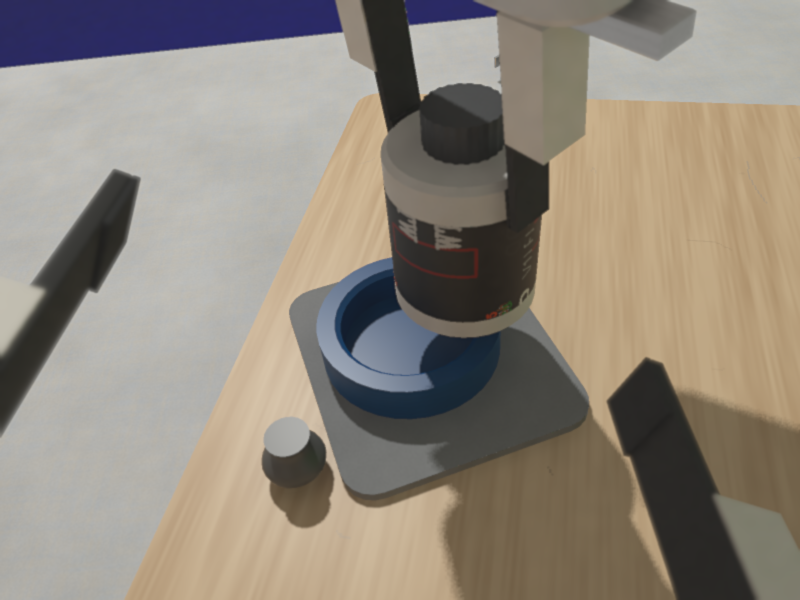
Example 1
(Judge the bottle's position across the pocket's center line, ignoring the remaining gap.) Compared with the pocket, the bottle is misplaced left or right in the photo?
Right
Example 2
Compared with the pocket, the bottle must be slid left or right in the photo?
Left
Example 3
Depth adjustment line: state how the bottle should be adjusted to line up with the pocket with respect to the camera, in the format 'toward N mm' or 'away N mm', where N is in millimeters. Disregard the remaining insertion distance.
toward 2.2 mm
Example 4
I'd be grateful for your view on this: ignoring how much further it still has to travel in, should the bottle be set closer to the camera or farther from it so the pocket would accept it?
closer
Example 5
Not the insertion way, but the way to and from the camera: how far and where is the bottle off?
2.2 mm too far from the camera
